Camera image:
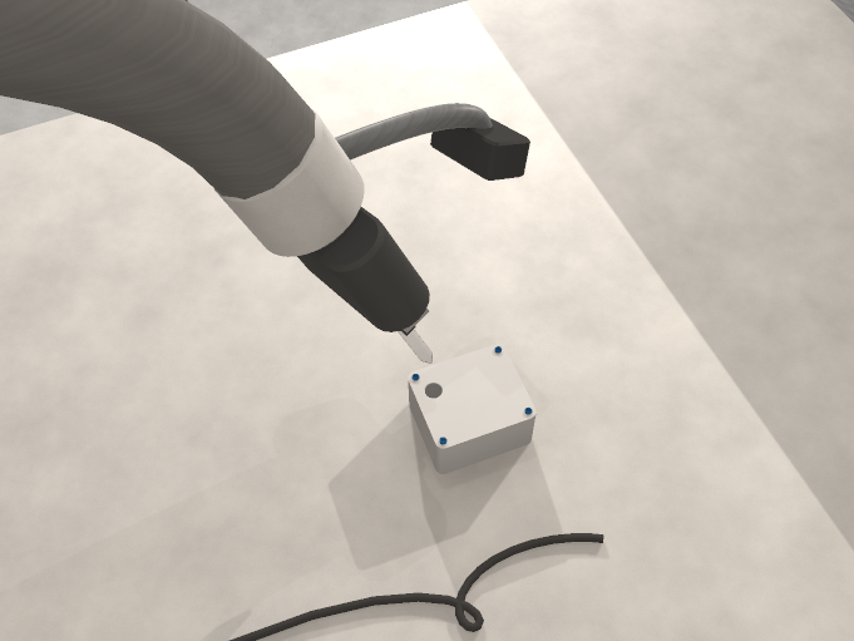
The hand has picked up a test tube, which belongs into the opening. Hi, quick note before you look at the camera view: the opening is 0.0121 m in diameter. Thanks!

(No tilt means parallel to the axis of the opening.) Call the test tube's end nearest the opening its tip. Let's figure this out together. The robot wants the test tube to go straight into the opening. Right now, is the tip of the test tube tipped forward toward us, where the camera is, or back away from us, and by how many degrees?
Forward toward us, 3 degrees.
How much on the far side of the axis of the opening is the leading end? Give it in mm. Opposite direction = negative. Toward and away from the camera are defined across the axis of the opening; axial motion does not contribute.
-0.6
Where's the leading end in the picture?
(431, 362)
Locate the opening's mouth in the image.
(433, 390)
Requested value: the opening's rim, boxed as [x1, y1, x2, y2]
[424, 382, 442, 398]
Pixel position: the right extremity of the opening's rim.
(442, 390)
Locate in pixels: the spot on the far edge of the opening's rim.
(433, 382)
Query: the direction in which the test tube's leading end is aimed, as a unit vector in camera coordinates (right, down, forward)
[0.39, 0.54, 0.74]
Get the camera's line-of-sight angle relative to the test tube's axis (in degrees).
41
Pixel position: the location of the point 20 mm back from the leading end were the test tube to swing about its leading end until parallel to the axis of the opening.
(431, 346)
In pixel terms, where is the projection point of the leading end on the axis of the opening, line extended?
(433, 361)
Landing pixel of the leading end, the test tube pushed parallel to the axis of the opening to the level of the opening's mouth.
(431, 391)
